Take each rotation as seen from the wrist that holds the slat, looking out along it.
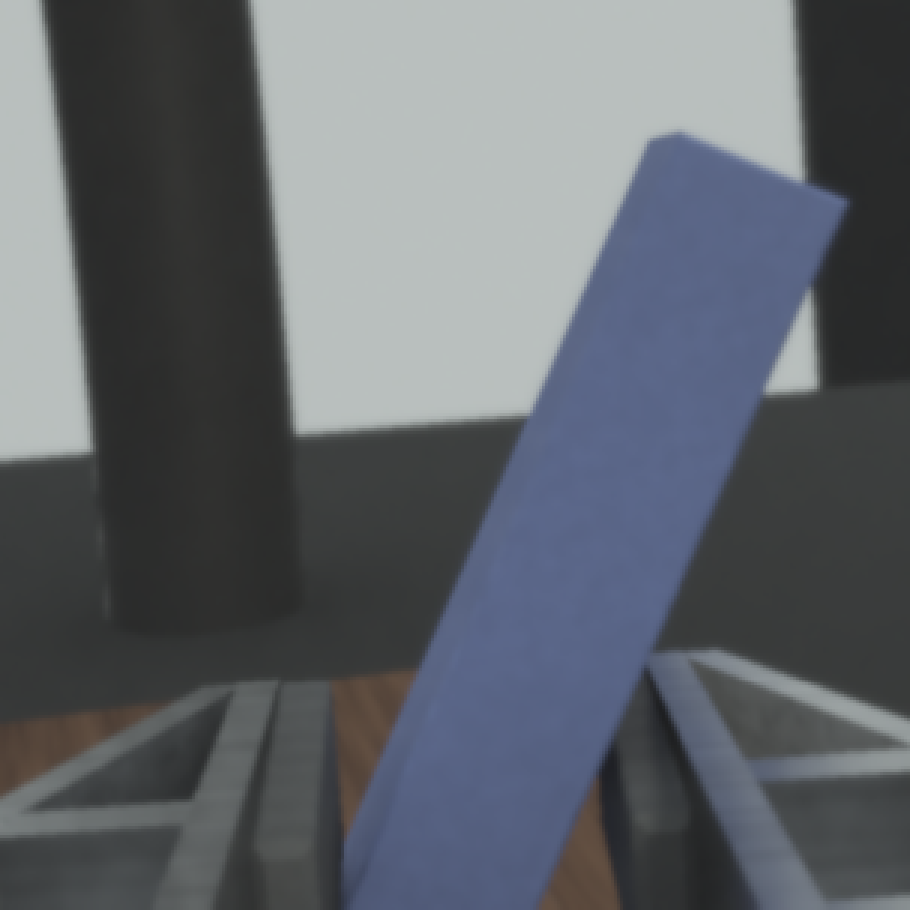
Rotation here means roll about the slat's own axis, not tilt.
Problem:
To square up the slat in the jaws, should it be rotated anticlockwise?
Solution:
yes
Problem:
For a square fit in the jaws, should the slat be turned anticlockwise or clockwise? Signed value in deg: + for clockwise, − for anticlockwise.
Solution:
-27
